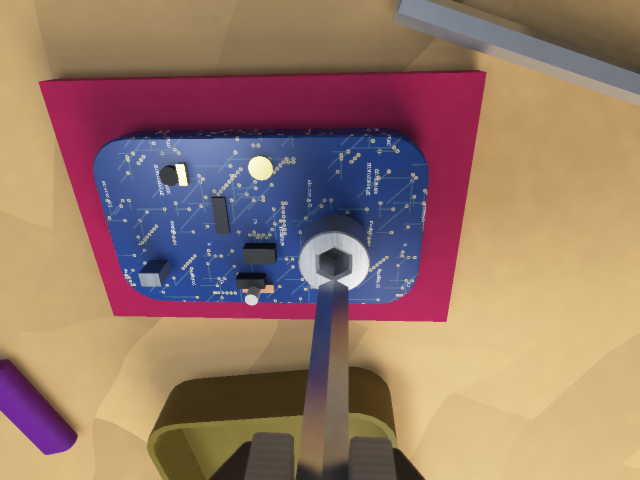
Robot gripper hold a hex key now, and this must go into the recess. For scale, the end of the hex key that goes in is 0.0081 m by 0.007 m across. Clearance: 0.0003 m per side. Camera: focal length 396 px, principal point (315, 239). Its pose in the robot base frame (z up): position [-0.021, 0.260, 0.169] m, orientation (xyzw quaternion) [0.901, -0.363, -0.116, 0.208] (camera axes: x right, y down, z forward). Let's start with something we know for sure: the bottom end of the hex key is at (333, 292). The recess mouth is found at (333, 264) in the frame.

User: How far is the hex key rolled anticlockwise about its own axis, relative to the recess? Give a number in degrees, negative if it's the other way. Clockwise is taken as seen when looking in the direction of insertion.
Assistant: -2
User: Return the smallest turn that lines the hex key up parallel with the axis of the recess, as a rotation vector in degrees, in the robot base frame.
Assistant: [1, 1, 0]
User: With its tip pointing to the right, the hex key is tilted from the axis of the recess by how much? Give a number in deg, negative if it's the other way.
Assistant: 1
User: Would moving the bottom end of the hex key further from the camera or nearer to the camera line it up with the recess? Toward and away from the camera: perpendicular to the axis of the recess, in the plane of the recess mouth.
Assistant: nearer
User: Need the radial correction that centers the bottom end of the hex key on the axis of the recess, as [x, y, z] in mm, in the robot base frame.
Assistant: [1.6, 1.8, 0.0]
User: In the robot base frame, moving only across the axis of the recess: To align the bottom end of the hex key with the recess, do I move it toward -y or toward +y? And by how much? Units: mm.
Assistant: 1.8 mm +y
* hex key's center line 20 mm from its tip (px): (329, 352)
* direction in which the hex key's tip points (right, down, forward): [0.07, -0.46, 0.89]
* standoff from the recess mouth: 9.0 mm
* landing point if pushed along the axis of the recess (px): (334, 272)
